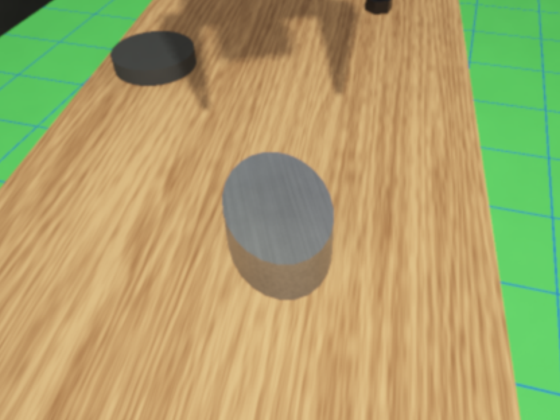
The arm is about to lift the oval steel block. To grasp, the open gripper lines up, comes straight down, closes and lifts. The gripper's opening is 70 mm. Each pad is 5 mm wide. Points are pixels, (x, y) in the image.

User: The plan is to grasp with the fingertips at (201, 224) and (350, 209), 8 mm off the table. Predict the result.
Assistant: It's held firmly, and lifts cleanly.
